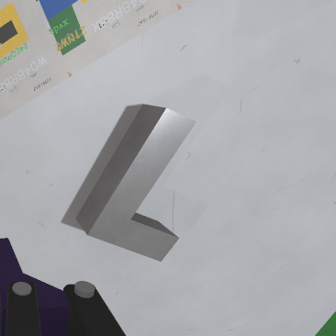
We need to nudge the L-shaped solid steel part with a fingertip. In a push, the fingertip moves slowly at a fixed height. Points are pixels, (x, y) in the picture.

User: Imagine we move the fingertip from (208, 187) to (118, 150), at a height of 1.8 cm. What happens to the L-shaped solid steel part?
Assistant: It slides, and turns counterclockwise by about 40° (seen from above).
